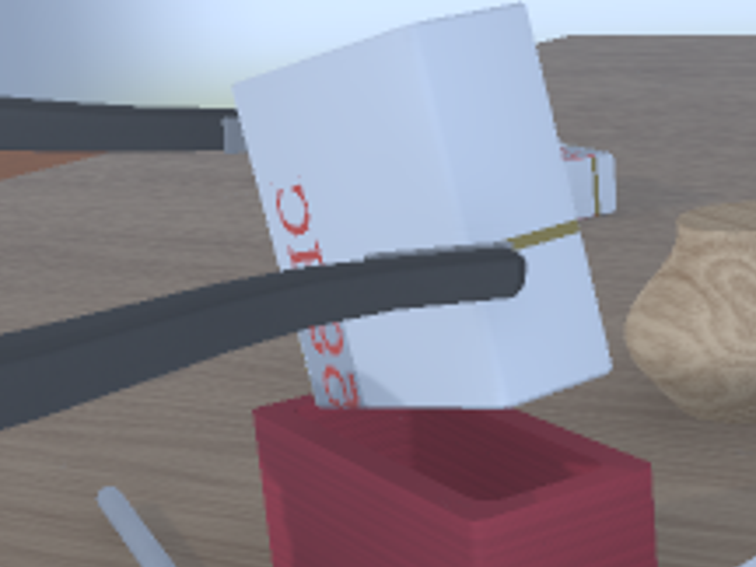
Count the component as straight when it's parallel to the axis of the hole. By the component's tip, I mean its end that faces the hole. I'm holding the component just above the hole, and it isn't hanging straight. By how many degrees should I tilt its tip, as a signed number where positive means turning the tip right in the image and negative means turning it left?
-9°
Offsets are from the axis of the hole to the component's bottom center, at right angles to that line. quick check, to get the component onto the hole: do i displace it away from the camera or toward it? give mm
away from the camera, 2.6 mm
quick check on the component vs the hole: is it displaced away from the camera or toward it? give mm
toward the camera, 2.6 mm
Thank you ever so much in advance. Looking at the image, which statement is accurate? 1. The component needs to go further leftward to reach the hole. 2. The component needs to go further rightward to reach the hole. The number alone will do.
1
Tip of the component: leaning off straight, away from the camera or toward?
Toward
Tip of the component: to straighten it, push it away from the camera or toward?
Away
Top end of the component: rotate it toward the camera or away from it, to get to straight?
Toward
